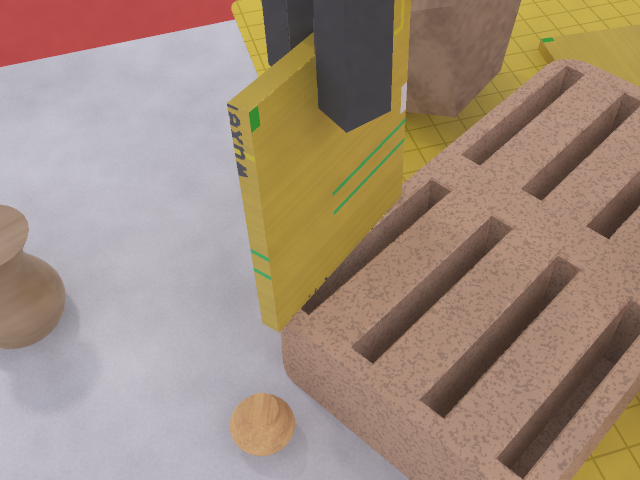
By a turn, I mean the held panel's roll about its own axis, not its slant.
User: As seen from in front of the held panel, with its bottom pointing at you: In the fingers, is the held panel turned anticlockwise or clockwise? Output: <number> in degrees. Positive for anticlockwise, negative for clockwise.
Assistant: -20

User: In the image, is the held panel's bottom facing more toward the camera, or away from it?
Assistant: away

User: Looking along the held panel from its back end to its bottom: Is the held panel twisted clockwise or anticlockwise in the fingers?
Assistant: anticlockwise

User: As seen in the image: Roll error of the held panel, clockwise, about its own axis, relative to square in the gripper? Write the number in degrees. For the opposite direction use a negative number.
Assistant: -20

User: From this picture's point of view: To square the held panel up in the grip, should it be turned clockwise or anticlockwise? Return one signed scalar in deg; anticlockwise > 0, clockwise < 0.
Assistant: -20
